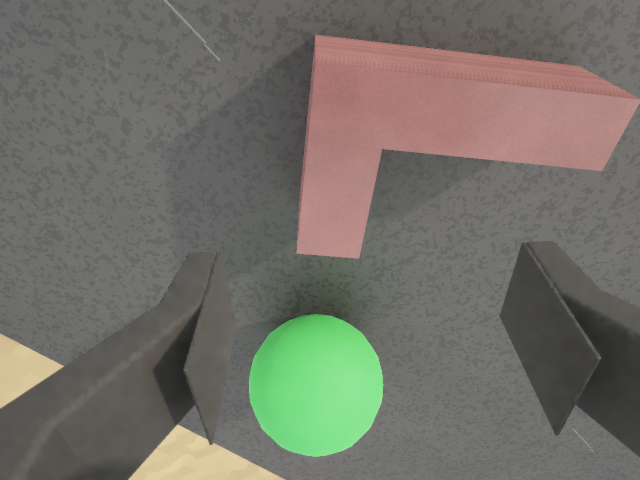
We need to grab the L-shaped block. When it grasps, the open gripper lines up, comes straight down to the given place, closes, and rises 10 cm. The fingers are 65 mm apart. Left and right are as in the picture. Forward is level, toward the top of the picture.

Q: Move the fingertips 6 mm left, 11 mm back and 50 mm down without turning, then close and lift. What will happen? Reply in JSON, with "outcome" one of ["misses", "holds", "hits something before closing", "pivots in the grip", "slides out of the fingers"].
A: {"outcome": "holds"}
